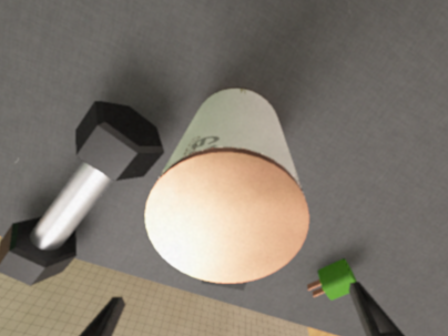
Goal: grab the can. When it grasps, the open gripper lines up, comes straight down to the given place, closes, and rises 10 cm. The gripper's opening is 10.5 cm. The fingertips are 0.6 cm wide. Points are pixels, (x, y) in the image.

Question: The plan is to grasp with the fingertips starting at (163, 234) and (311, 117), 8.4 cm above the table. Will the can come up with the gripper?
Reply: Yes
